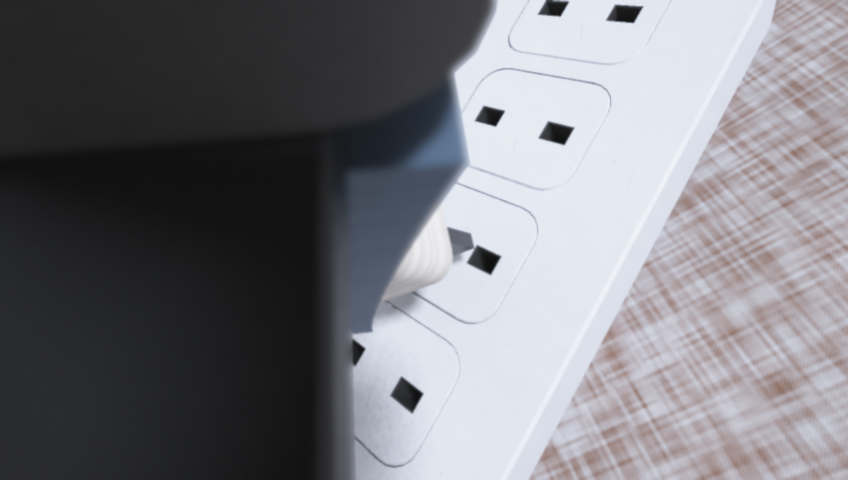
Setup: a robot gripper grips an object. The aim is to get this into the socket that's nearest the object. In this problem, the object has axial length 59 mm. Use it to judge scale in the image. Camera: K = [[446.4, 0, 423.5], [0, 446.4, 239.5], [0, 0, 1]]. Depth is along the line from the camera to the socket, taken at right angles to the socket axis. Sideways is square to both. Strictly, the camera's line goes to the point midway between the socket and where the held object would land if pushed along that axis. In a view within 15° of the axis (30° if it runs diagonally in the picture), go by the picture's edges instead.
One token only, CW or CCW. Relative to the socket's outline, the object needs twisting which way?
CW

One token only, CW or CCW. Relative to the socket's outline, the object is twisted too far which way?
CCW

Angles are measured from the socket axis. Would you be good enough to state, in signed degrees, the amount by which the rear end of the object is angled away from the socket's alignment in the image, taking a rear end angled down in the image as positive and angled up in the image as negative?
+15°

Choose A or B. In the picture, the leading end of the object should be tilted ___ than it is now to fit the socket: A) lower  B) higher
A

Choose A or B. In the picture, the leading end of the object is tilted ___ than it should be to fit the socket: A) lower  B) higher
B

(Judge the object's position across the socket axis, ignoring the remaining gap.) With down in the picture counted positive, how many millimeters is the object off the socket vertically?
6.8 mm

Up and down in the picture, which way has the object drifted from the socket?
Down

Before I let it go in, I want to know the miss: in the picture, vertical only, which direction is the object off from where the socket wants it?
Down
